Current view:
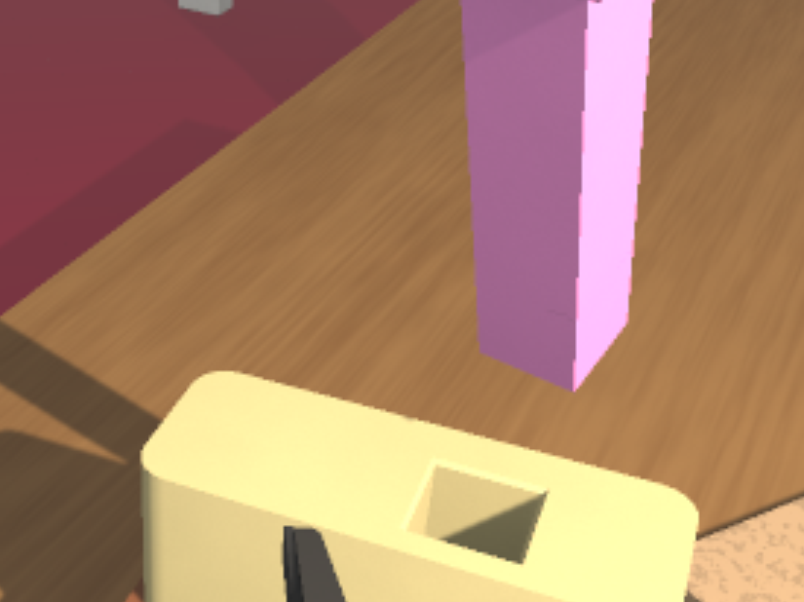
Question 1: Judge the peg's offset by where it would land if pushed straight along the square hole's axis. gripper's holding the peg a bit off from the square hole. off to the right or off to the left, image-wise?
to the right
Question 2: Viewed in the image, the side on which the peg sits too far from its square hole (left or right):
Right
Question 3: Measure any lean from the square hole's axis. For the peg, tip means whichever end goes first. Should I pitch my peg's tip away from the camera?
No.
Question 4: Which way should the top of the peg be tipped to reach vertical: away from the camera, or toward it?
away
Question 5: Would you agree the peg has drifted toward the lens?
No
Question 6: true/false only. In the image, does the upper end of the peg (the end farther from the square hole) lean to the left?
true
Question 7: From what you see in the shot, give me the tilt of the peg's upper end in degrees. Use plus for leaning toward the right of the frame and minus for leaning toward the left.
-7°
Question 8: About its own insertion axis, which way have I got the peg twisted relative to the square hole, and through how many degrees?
Clockwise, through 17 degrees.
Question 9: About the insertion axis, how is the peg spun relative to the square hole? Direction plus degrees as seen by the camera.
CW 17°
